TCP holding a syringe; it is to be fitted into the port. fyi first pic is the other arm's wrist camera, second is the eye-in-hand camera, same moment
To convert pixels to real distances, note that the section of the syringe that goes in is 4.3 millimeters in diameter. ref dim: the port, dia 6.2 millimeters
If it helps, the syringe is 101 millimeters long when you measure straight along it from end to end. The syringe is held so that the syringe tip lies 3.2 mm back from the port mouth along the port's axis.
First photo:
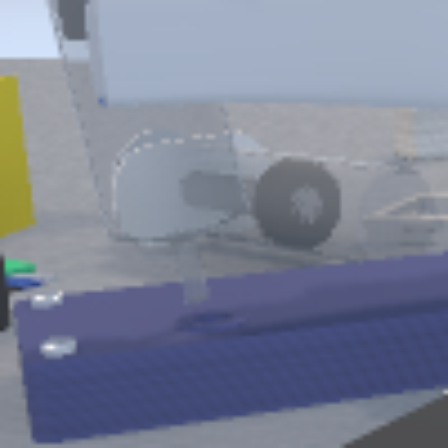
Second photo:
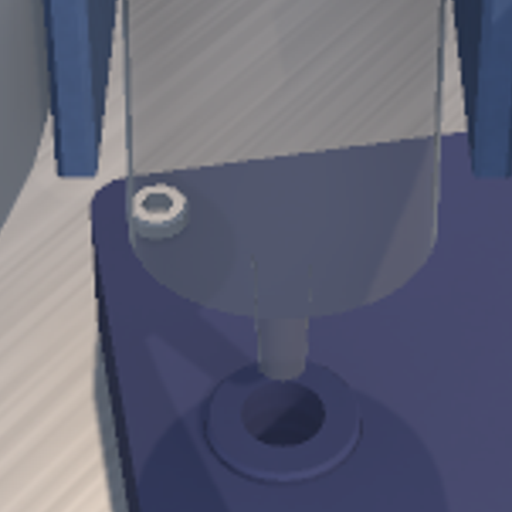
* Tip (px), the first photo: (197,299)
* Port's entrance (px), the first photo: (211,317)
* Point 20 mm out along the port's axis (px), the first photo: (198,195)
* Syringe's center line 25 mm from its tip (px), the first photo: (160,147)
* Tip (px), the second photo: (282,365)
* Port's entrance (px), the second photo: (283,413)
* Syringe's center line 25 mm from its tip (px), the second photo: (283,73)
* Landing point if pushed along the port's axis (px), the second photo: (282,395)
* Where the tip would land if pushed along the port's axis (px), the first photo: (199,318)
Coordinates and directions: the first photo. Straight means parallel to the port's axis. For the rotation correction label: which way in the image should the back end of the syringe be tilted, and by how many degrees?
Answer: Right, 7°
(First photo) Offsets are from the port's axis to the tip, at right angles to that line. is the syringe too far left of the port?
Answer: yes
